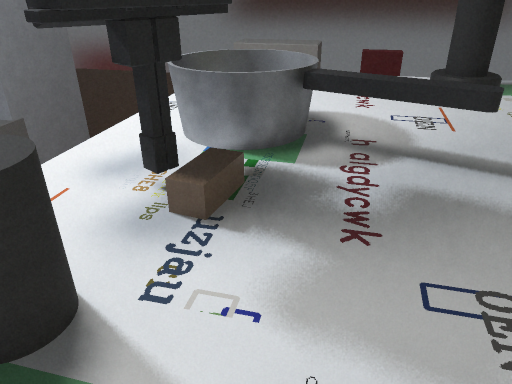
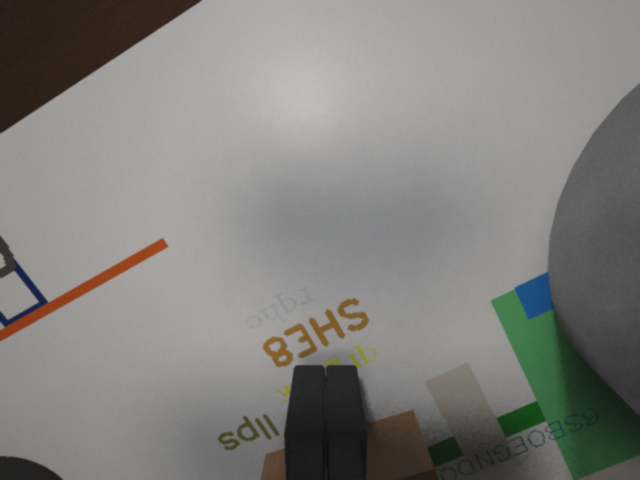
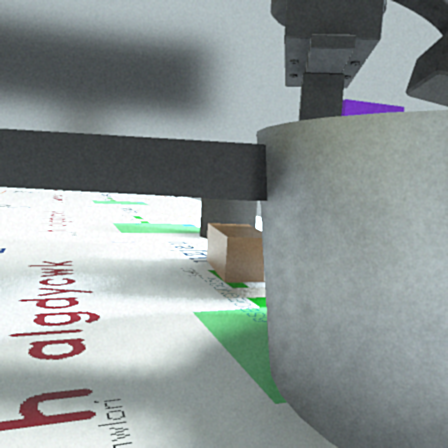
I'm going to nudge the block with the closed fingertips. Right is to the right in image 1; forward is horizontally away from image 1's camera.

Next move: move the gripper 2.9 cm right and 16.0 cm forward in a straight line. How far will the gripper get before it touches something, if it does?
About 6.6 cm
